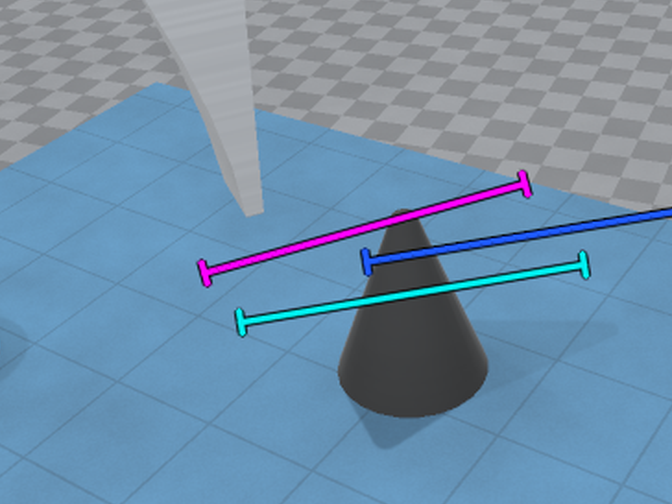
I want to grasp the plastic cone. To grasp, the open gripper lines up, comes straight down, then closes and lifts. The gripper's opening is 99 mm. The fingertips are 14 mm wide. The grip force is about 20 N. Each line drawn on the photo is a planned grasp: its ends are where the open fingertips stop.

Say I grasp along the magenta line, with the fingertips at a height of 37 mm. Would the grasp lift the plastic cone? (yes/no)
no
